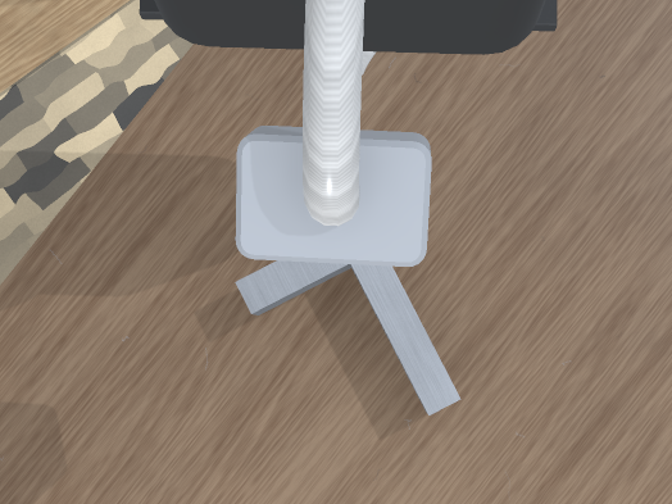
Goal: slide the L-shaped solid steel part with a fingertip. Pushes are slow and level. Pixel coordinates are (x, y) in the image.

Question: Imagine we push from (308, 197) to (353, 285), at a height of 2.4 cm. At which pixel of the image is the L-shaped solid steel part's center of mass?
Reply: (361, 301)

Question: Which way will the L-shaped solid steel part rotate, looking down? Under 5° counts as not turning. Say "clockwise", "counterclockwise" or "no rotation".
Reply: no rotation
